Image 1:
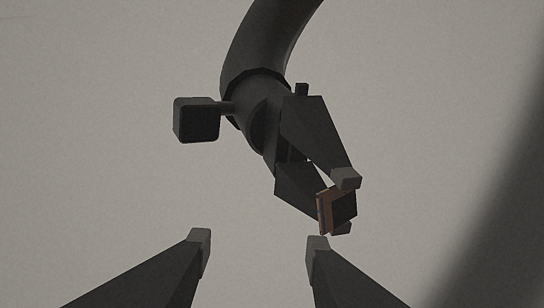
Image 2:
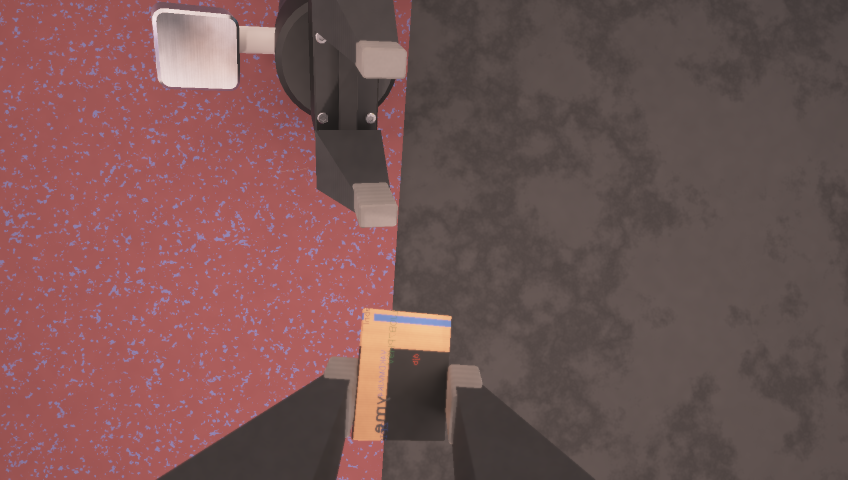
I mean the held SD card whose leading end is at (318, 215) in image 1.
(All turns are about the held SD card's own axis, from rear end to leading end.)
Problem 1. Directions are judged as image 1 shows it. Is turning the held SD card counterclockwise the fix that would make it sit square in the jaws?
no
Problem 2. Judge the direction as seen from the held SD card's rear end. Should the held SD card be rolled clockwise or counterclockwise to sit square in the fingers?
counterclockwise
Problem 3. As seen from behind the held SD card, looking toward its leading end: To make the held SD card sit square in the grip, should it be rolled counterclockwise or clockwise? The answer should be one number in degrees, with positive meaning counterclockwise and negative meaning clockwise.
+18
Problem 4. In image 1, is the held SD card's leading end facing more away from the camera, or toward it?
toward
